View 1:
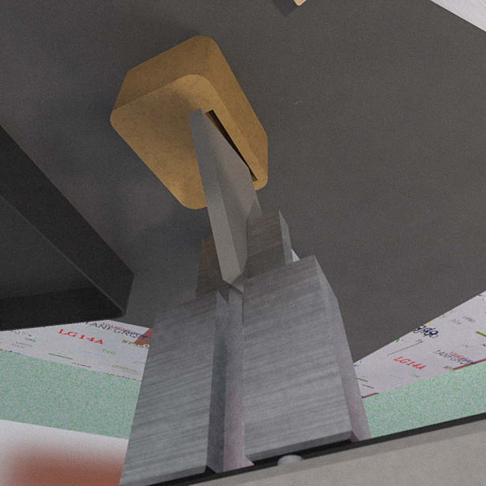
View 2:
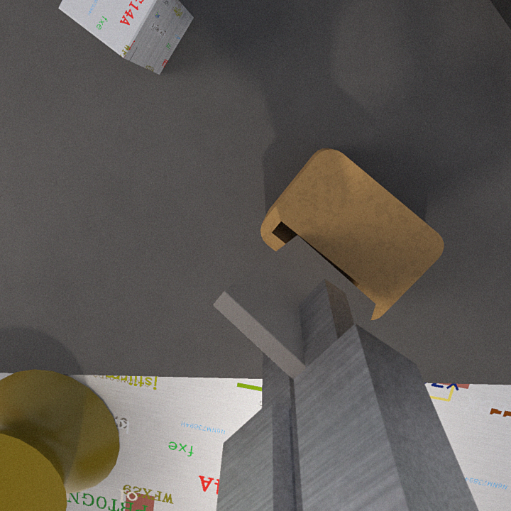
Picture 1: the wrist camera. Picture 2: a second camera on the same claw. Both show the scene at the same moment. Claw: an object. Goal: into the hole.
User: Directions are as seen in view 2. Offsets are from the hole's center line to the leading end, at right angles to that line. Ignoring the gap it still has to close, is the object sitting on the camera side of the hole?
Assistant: No

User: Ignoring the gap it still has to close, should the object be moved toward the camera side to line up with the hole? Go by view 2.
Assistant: Yes

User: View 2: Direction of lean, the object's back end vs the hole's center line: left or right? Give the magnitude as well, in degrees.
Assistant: left, 15°

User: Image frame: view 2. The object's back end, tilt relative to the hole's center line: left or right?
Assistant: left

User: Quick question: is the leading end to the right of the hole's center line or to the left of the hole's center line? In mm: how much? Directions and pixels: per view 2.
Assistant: right, 6.0 mm

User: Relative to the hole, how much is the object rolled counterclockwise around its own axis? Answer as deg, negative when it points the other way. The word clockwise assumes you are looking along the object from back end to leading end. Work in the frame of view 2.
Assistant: 0
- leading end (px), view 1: (220, 143)
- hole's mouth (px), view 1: (230, 150)
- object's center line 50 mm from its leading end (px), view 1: (243, 230)
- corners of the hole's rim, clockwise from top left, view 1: (199, 115), (212, 109), (257, 180), (245, 184)
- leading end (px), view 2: (331, 273)
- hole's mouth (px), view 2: (315, 258)
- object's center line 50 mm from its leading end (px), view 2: (303, 314)
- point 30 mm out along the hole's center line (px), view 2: (318, 277)
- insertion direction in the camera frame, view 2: [0.10, -0.27, 0.96]
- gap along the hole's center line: 5.5 mm
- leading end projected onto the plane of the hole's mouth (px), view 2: (330, 270)
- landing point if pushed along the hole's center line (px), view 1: (221, 136)

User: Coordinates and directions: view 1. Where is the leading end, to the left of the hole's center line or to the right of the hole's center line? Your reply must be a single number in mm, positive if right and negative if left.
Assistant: -5.1

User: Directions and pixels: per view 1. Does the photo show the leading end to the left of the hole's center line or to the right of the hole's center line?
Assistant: left
